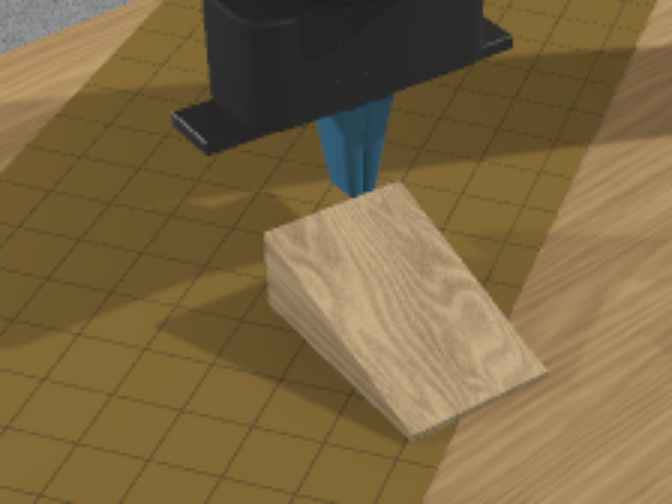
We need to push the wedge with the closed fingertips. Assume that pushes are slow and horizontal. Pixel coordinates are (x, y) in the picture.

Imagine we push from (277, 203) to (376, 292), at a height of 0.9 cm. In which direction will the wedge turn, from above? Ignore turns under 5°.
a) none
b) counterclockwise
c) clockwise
a
